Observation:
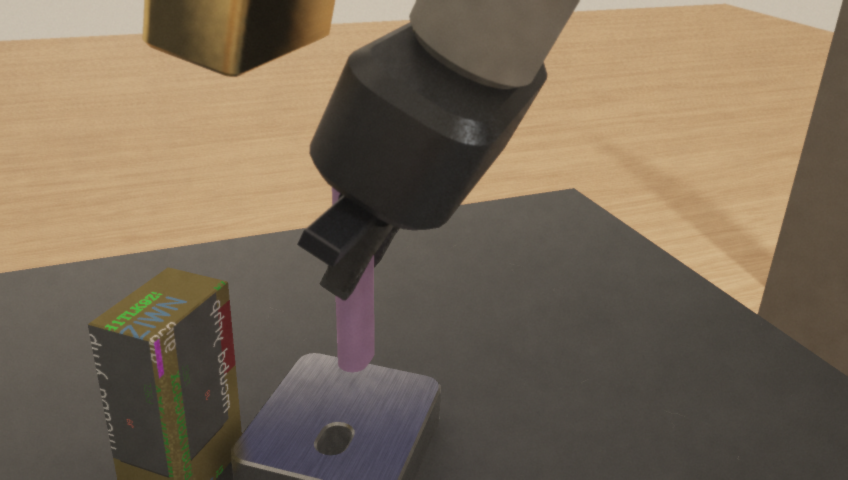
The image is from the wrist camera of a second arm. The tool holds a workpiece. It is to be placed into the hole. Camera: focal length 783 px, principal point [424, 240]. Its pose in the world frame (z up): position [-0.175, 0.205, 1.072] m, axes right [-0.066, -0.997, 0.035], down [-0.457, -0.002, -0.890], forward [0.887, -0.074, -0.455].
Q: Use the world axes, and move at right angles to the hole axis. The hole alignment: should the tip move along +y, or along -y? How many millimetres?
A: 8.9 mm +y
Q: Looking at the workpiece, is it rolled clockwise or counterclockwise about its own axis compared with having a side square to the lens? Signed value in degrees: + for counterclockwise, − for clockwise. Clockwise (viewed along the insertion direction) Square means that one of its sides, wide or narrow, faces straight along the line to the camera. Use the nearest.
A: -25
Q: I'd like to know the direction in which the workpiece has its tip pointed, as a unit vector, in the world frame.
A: [0.03, -0.01, -1.00]
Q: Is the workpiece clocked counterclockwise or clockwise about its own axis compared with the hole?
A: clockwise
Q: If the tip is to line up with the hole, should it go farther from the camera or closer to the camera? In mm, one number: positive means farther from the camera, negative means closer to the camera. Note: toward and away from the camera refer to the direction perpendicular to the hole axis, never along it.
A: 3.4
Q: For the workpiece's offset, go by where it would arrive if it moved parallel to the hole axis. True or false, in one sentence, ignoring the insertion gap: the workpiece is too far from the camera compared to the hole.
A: False, it is not too far from the camera.
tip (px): [356, 358]
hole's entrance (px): [334, 438]
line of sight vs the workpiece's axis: 52 deg
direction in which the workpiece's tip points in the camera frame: [-0.02, 0.87, 0.48]
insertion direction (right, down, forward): [-0.04, 0.89, 0.46]
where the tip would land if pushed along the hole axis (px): [356, 443]
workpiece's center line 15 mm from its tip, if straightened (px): [356, 324]
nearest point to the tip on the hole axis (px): [332, 353]
